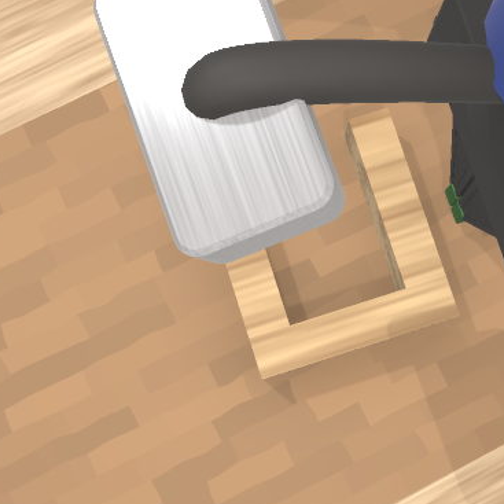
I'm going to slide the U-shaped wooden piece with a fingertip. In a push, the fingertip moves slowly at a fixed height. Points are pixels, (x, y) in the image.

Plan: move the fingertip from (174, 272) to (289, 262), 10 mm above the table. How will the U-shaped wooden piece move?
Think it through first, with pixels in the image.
In the image, it goes mostly right.
The center of mass is at (330, 263).
The push's line passes through the center of mass.
Pushing right, through the center of mass, slides it with almost no turn.
Answer: It slides along with almost no turn.
